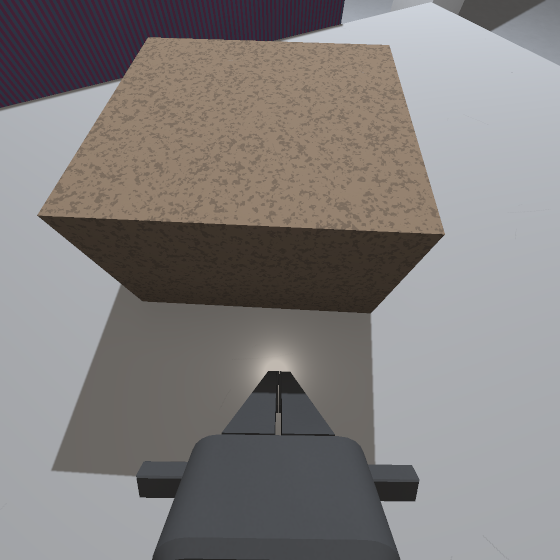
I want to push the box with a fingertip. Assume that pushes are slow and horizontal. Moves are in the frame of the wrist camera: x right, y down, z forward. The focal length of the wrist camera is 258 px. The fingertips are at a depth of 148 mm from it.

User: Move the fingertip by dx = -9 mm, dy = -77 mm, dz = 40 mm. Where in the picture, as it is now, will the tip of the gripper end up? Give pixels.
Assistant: (266, 248)

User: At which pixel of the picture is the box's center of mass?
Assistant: (261, 177)

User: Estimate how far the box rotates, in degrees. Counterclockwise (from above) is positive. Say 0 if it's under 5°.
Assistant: 0
